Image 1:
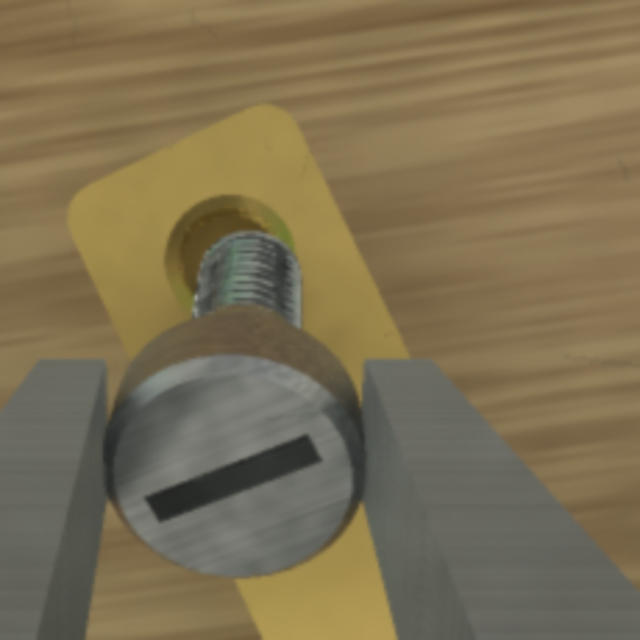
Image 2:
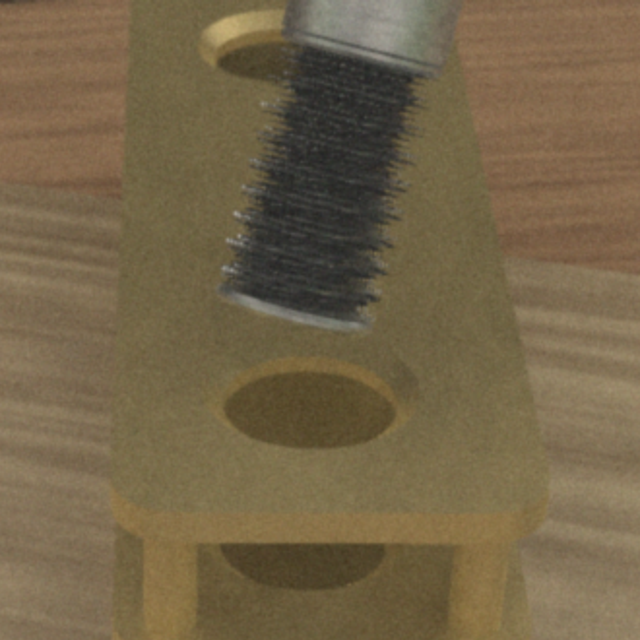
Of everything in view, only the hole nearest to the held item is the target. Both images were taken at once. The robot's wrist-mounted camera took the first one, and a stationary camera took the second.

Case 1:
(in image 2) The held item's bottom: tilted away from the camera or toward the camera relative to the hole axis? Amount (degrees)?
Toward, 24 degrees
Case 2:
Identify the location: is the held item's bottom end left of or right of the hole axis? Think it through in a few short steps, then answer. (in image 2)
Bottom at (292, 314), hole at (310, 388)
Gap along the axis ≈ 5.8 mm
Pushed straight in, it lands at (290, 367)
Its miss has a component of 21.2 px left
Scale that way ≈ 10.45 px/mm
Offset = 21.2 / 10.45 = 2.0 mm
Answer: Left
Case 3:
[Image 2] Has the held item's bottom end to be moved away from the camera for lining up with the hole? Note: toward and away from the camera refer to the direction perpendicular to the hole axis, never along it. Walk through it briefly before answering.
Bottom at (292, 314), hole at (310, 388)
Gap along the axis ≈ 5.8 mm
Pushed straight in, it lands at (290, 367)
Its miss has a component of 19.9 px away from the camera
Scale that way ≈ 5.56 px/mm
Offset = 19.9 / 5.56 = 3.6 mm
Answer: No
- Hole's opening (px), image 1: (230, 260)
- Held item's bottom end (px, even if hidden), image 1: (251, 275)
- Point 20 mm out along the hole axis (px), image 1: (229, 255)
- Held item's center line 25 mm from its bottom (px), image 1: (243, 354)
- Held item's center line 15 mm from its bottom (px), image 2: (333, 157)
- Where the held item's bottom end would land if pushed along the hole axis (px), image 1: (251, 276)
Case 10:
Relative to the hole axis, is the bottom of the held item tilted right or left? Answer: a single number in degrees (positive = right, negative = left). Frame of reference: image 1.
3
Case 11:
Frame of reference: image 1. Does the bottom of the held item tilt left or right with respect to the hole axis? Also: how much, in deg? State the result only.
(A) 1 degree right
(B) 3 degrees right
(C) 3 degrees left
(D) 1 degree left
B
